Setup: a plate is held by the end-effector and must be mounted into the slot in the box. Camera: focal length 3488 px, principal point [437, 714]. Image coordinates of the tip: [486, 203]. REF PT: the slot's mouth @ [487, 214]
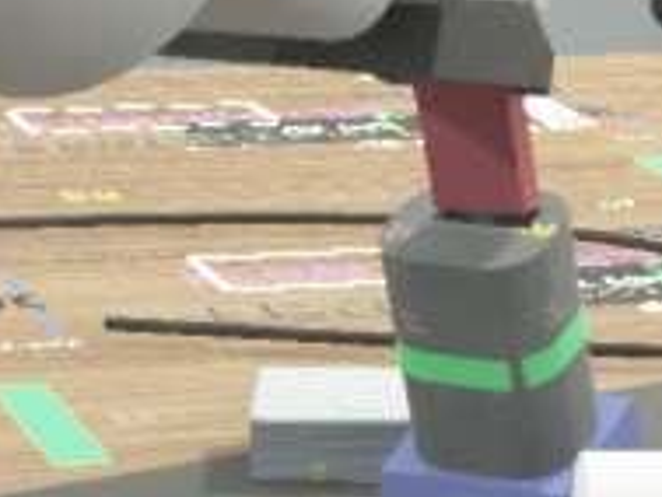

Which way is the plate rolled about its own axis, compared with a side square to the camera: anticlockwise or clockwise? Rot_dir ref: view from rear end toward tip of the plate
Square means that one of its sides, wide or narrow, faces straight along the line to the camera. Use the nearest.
Clockwise

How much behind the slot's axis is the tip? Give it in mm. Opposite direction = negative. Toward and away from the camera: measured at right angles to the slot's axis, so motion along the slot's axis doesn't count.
-1.7

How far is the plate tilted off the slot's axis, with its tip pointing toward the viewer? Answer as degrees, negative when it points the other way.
2.2
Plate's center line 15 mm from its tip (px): [475, 131]
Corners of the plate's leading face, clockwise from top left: [448, 191], [539, 198], [525, 215], [434, 208]
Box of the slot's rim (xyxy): [430, 198, 544, 230]
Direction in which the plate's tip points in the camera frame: [0.15, 0.80, 0.58]
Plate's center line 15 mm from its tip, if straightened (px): [475, 132]
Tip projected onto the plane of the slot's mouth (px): [489, 218]
